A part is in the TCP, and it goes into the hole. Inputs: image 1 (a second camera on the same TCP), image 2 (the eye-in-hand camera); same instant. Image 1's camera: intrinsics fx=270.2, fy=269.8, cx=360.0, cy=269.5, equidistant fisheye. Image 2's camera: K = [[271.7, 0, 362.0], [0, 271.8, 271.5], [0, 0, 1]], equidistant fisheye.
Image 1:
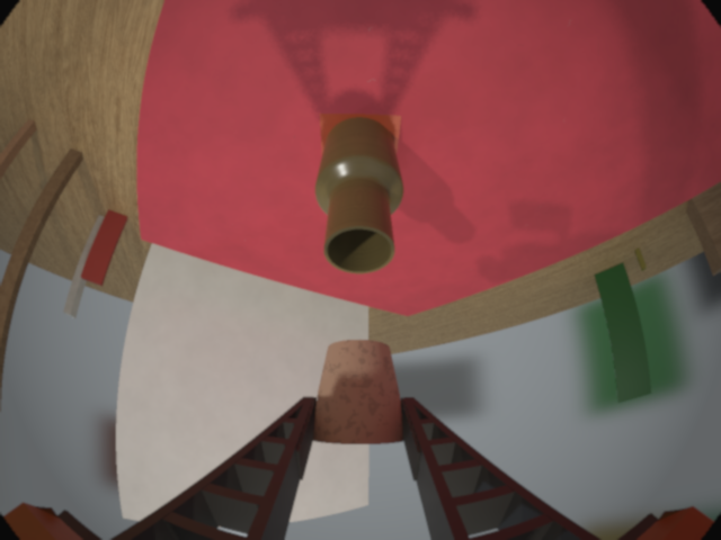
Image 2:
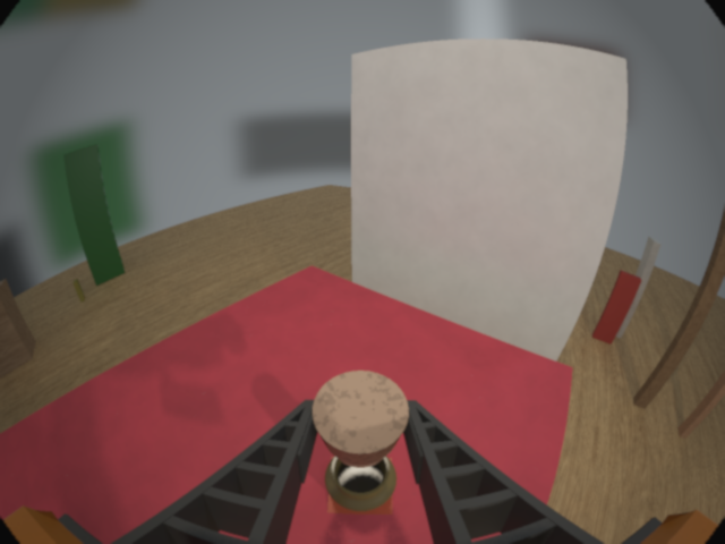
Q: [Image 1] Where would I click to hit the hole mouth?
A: (359, 252)
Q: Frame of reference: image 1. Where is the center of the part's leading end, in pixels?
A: (358, 349)
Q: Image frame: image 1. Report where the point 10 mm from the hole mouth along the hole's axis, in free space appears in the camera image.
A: (359, 267)
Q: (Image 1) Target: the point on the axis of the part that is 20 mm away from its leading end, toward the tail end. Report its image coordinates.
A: (358, 395)
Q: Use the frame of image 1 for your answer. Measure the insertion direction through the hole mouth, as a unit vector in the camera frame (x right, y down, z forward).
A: [0.00, -0.79, 0.61]
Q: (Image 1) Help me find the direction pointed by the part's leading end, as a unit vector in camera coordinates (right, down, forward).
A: [0.00, -0.83, 0.56]
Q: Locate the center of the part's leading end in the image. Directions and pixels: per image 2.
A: (360, 442)
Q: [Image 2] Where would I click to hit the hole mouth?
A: (360, 468)
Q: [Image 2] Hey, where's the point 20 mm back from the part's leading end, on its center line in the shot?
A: (360, 428)
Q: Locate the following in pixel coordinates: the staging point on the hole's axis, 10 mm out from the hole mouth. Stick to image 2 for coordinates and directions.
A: (360, 466)
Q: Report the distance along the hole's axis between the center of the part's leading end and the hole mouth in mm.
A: 49.9 mm
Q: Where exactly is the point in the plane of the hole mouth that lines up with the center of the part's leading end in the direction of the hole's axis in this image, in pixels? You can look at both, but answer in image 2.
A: (360, 461)
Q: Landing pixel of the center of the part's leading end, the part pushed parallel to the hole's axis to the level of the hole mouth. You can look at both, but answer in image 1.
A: (358, 259)
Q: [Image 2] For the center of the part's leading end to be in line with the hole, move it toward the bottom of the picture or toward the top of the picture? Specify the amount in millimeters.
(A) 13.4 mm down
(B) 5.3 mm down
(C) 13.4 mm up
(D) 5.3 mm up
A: B
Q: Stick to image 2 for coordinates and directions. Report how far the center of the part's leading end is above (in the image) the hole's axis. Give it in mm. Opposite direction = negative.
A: 5.3
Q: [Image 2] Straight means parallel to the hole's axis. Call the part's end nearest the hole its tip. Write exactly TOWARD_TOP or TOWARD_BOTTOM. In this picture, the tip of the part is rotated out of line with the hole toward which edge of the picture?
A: TOWARD_BOTTOM
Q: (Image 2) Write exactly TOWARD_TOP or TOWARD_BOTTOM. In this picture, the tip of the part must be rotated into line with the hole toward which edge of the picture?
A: TOWARD_TOP
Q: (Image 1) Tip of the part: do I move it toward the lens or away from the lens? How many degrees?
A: Away from the lens, 4°
